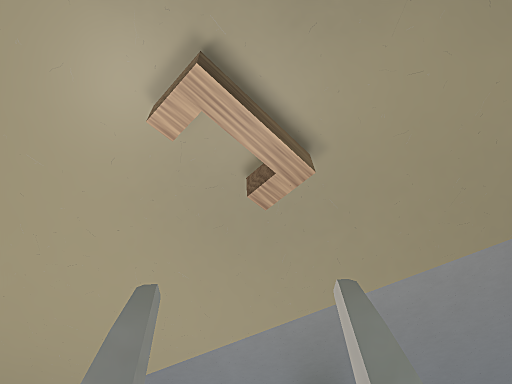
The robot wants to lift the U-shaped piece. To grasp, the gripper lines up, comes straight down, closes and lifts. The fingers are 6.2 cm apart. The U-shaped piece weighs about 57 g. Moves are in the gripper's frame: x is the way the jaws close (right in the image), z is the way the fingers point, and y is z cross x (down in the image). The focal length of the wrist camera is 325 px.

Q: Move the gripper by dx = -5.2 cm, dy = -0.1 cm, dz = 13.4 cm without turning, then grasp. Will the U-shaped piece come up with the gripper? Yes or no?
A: No

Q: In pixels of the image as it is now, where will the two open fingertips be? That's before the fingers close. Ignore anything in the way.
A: (116, 117) and (210, 117)
